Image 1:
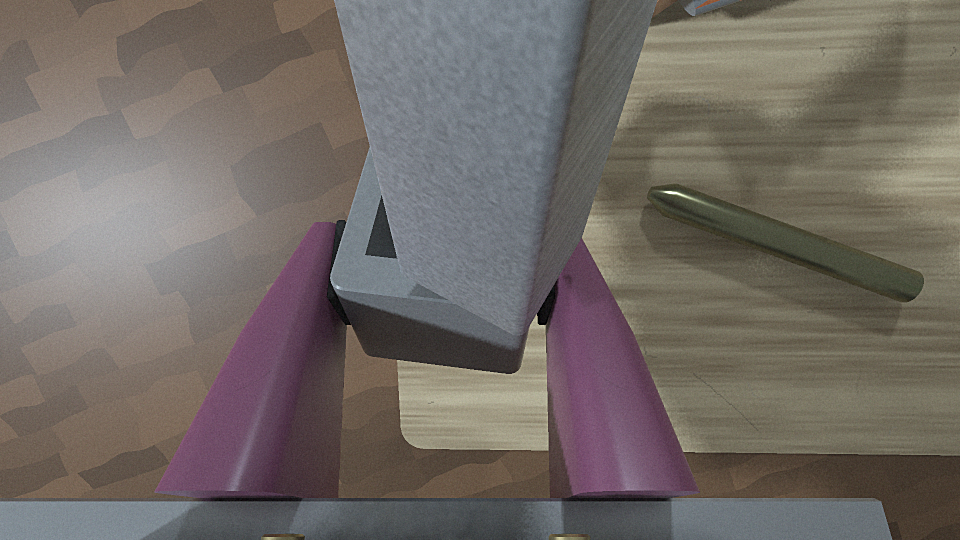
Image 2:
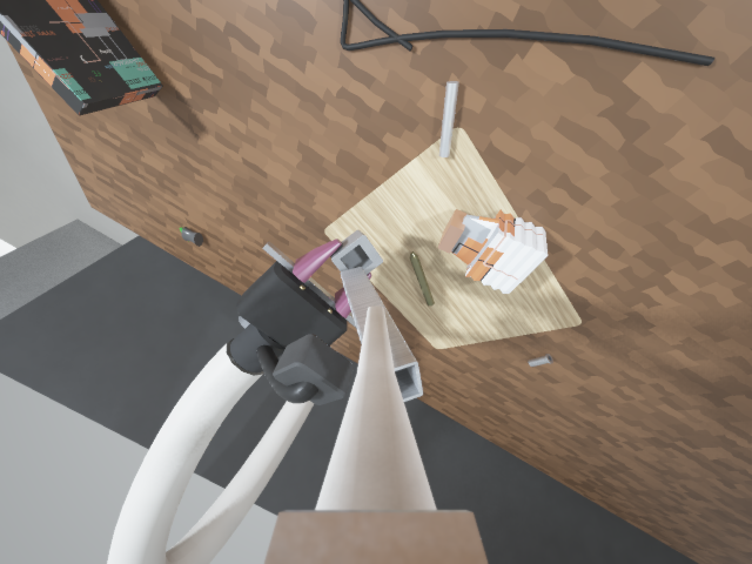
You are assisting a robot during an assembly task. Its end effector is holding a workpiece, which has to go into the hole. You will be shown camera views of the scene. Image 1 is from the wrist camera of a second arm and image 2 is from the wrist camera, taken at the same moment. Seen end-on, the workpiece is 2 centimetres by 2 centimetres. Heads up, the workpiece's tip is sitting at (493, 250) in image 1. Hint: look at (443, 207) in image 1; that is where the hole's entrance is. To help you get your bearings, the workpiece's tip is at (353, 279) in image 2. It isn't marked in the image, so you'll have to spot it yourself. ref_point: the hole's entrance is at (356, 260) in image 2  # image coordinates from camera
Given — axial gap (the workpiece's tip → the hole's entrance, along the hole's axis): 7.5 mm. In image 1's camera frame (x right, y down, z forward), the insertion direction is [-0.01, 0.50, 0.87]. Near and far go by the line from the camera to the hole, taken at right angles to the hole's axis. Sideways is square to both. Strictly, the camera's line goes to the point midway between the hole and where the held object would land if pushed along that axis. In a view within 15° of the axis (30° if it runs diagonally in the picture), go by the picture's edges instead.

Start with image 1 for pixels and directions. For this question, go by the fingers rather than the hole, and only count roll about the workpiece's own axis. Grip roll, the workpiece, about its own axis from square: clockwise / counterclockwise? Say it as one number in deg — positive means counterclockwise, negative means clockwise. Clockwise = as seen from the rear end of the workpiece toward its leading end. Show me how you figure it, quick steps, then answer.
Across its leading end, its midline runs from (434, 220) to (555, 281)
Square in the fingers, that would run from (442, 211) to (547, 292)
So it's rolled about 12° counterclockwise
Final answer: +12

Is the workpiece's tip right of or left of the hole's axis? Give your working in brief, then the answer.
Leading end at (493, 250), hole at (443, 207)
Gap along the axis ≈ 7.5 mm
Pushed straight in, it lands at (491, 275)
Its miss has a component of 46.8 px right
Scale that way ≈ 6.21 px/mm
Offset = 46.8 / 6.21 = 7.5 mm
Final answer: right

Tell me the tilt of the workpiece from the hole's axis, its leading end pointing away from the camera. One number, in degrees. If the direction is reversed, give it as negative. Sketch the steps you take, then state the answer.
If it were straight, the workpiece would be seen about 32° from end-on
It's seen about 31° from end-on
Its rear end leans 32 - 31 = 1° towards the camera, so its leading end points away from the camera
Final answer: +1

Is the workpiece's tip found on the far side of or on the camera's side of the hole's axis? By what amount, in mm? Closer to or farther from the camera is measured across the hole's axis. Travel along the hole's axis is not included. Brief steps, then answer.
Image 1: leading end at (493, 250), hole at (443, 207)
Image 2: leading end at (353, 279), hole at (356, 260)
Let g be the gap along the axis, d the offset away from image 1's camera, and s the offset to the right in image 1
s ≈ 7.5 mm
In image 1 it looks -6.6 mm out along the axis: 0.6 g + 0.8 d - 0.06 s = -6.6
In image 2 it looks -10.8 mm across the axis (right is positive): 0.97 d + 0.26 s = -10.8
Solving: g = 7.3 mm, d = -13.1 mm
Final answer: camera's side, 13.1 mm

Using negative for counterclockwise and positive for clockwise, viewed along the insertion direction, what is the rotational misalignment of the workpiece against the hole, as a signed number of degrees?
+23°
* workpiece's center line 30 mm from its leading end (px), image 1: (502, 86)
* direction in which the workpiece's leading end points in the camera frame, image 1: [-0.01, 0.49, 0.87]
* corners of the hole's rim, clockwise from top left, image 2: (339, 258), (359, 244), (372, 262), (354, 276)
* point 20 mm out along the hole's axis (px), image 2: (360, 267)
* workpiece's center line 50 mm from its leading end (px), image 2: (363, 303)
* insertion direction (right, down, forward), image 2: [-0.23, -0.34, 0.91]
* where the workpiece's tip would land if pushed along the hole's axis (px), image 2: (352, 276)

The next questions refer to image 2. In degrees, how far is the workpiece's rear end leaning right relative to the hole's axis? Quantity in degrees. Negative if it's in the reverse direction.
-1
